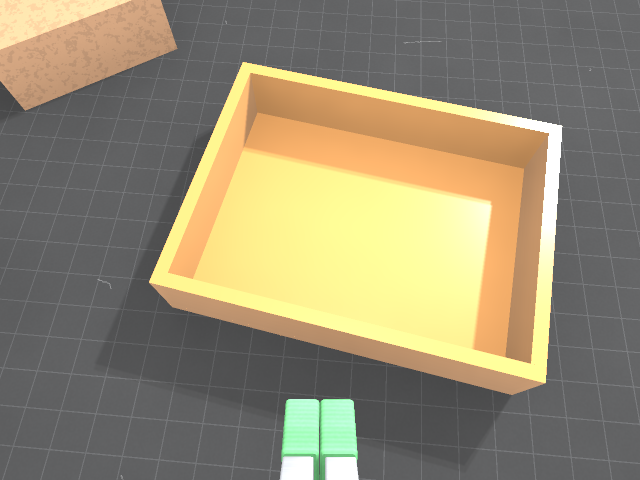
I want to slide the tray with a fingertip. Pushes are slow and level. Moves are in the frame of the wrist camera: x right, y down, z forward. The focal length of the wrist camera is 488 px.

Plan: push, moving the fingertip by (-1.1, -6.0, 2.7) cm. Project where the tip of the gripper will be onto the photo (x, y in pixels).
(285, 205)

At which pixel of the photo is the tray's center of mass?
(366, 222)

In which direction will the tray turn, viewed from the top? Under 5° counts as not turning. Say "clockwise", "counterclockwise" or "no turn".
clockwise
